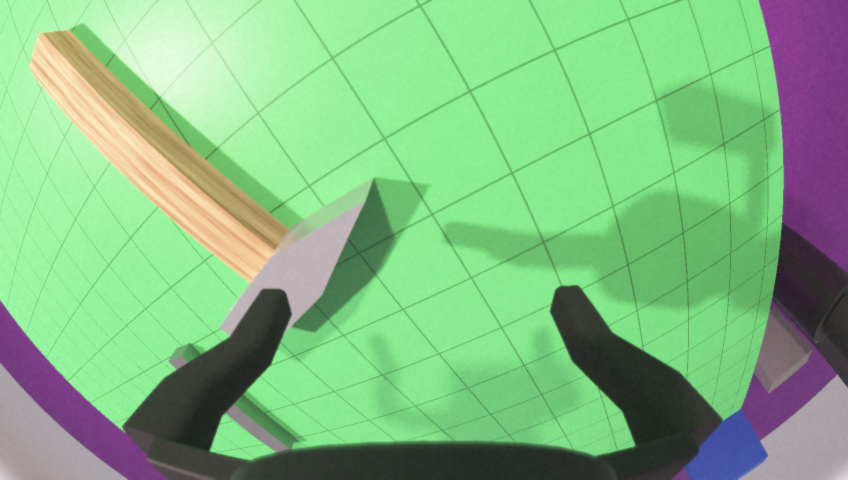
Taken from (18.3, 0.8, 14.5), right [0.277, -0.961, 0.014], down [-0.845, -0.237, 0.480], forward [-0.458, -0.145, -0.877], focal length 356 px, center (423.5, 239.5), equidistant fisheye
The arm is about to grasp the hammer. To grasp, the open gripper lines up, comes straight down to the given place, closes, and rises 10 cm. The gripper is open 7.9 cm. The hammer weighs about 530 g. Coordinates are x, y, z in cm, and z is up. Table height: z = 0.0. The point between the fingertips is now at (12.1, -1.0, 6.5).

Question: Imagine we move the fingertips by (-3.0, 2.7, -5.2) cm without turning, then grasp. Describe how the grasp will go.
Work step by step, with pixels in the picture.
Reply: Open fingertips: (264, 268) and (432, 268)
Their height above the table: 1.3 cm
Way in: a finger hits the hammer at (244, 294).
Answer: A finger hits the hammer on the way in.
